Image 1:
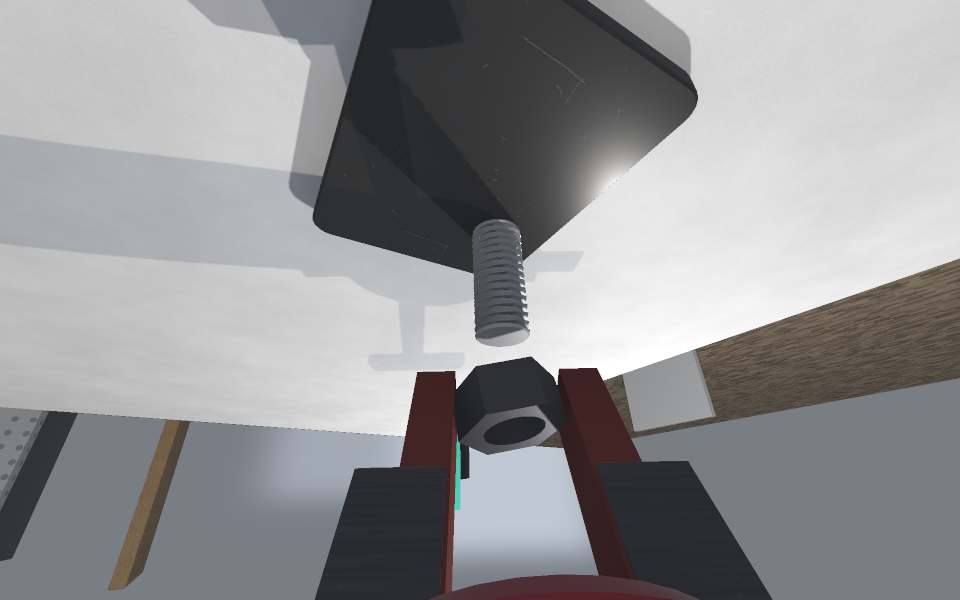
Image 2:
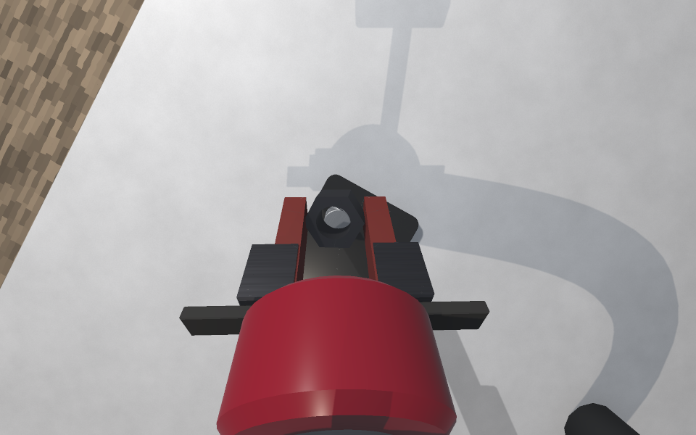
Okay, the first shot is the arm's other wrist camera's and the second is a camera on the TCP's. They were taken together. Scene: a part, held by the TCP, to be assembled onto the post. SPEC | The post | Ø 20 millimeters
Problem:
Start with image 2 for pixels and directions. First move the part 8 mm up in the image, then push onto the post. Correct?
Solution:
No. That move goes the wrong way. Swing the part's tail end 9 deg right and 13 deg up in the image, pivoting on its leading end. Shift the part 8 mm down in the image. Then guide it straight on.
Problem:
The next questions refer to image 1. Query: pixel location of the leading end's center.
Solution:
(502, 385)
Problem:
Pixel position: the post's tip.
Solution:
(502, 337)
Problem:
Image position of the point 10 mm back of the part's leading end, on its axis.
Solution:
(509, 411)
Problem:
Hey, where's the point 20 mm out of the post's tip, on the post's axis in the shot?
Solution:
(505, 393)
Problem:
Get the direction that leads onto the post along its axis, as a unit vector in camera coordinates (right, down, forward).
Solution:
[-0.02, -0.88, 0.48]
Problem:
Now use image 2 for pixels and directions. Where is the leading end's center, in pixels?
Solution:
(337, 213)
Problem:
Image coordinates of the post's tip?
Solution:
(337, 223)
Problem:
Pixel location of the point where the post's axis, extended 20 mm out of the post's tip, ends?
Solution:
(337, 227)
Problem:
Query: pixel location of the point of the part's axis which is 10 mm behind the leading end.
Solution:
(335, 219)
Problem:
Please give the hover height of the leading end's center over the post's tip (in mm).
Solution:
15 mm
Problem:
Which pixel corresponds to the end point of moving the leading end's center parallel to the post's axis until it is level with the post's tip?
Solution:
(337, 211)
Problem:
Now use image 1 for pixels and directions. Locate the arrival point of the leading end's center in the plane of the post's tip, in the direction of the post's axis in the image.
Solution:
(500, 346)
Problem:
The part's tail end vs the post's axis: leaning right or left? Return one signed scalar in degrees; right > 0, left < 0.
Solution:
10
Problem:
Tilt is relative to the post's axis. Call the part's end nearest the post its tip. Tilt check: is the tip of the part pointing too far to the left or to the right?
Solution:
left
